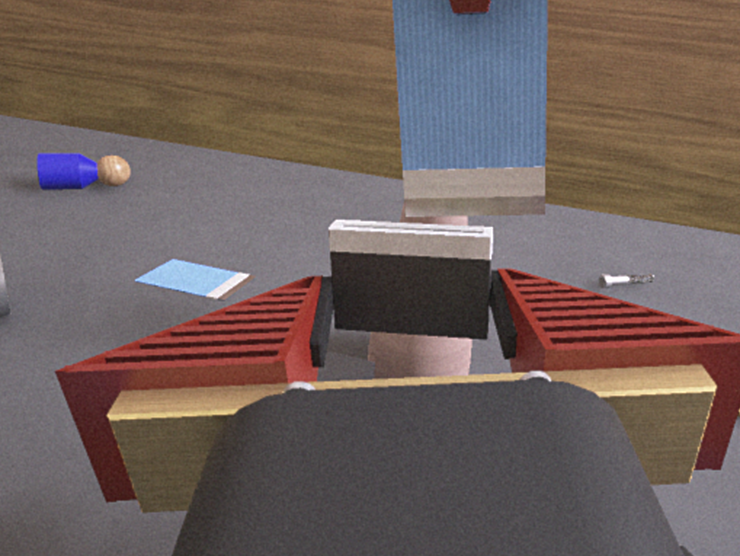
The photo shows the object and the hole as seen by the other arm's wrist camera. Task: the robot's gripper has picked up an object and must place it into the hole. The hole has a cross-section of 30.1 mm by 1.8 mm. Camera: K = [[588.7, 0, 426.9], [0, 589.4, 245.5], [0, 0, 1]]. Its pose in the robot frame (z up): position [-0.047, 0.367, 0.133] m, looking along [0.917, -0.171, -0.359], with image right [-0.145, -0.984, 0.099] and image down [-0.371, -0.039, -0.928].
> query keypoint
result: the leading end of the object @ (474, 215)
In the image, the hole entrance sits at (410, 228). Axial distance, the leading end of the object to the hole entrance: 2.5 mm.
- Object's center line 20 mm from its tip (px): (471, 119)
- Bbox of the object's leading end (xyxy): [406, 213, 543, 216]
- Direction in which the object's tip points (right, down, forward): [0.05, 0.95, 0.31]
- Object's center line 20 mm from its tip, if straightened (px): (477, 119)
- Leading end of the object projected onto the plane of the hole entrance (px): (473, 226)
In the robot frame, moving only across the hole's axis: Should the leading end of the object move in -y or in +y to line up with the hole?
+y
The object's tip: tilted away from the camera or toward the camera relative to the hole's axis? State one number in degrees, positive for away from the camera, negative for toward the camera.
-3
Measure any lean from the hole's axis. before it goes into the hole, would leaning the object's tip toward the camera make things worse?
yes
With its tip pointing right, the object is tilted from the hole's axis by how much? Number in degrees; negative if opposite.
3
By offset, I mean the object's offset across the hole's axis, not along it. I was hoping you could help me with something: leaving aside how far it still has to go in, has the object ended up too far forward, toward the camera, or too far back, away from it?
back
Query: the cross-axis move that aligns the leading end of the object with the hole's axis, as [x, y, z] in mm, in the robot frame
[0.7, 13.4, -1.3]
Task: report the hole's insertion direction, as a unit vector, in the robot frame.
[-0.01, -0.10, -1.00]
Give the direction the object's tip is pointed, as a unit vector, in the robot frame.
[-0.08, -0.14, -0.99]
